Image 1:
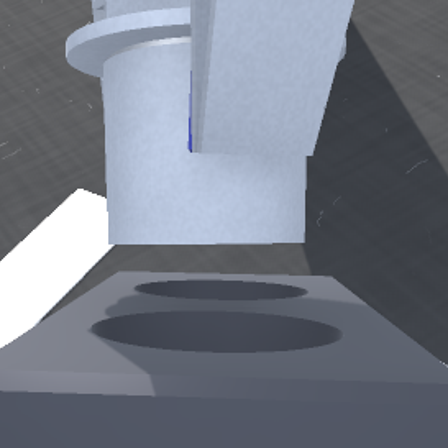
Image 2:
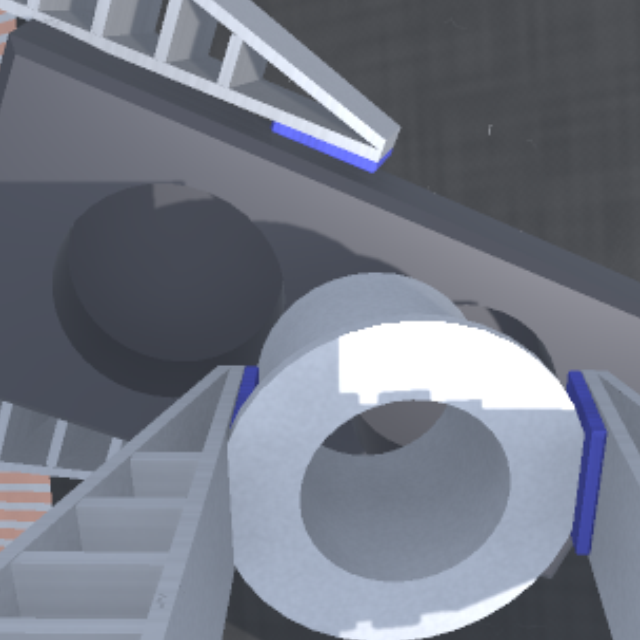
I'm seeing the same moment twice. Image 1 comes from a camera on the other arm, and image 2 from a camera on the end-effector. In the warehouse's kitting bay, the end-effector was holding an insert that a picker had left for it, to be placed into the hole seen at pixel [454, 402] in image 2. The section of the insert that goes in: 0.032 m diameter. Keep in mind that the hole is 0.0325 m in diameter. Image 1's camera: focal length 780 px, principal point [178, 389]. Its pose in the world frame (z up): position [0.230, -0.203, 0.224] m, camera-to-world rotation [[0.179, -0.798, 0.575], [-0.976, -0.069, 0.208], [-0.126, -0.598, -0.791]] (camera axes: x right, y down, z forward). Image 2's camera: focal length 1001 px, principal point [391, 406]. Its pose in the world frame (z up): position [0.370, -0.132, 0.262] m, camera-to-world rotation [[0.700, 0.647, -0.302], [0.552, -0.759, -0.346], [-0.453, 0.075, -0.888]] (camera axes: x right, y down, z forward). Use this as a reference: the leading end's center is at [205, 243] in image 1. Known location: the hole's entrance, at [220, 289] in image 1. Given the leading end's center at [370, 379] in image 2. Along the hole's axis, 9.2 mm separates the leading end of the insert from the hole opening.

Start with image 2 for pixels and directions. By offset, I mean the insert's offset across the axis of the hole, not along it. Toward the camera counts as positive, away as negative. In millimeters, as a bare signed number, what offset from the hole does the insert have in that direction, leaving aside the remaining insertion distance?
12.2

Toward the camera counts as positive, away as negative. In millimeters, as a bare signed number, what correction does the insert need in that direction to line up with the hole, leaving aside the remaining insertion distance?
-12.2

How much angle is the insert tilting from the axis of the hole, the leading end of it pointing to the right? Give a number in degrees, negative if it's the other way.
-3

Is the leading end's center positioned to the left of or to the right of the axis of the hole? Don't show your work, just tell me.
Left

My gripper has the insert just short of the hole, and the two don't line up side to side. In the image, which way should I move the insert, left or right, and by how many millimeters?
Right, 11.3 mm

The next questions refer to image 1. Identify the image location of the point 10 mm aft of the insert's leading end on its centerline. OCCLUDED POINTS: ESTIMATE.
[205, 180]

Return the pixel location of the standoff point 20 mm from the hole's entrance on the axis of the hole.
[224, 178]

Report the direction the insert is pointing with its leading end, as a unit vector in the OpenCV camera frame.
[0.01, 0.98, 0.19]

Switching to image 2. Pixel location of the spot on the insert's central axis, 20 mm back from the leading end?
[392, 450]

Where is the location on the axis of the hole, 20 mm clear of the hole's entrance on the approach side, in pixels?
[477, 470]

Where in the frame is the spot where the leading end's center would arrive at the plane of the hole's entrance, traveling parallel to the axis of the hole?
[365, 352]

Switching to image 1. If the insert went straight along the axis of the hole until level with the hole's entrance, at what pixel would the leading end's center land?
[204, 299]
